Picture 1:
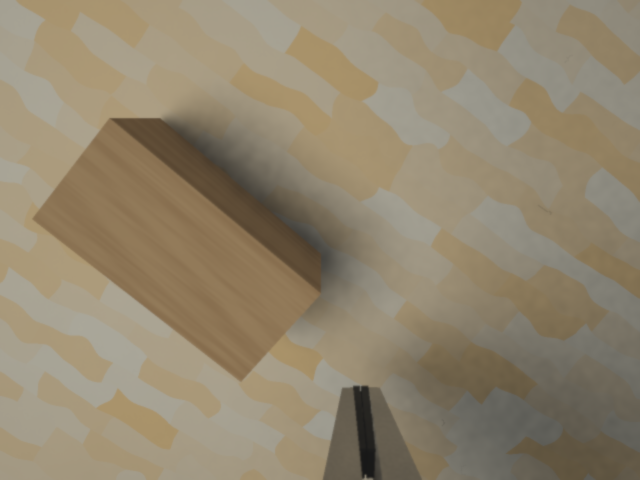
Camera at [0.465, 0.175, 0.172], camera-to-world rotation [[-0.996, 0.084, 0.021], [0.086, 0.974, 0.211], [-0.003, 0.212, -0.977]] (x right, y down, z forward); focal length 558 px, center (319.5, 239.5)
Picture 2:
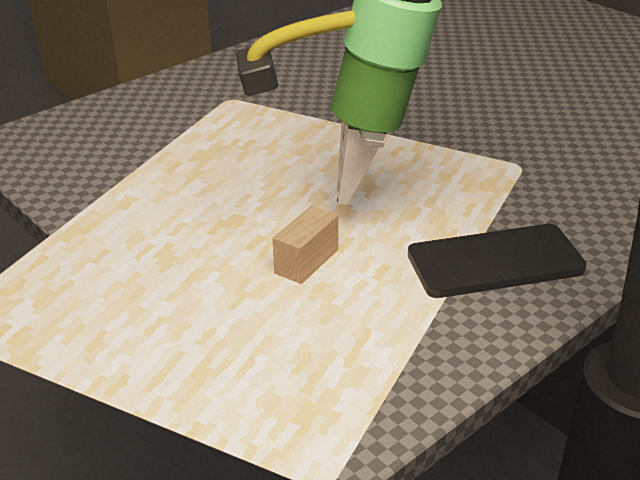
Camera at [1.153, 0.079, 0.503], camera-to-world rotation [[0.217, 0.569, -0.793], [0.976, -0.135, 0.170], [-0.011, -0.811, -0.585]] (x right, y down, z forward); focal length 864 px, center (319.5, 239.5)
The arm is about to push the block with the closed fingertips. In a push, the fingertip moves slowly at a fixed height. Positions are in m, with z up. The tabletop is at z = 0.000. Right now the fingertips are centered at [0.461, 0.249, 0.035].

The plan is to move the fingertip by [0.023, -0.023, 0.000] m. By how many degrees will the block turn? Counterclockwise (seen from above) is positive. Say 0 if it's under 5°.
0
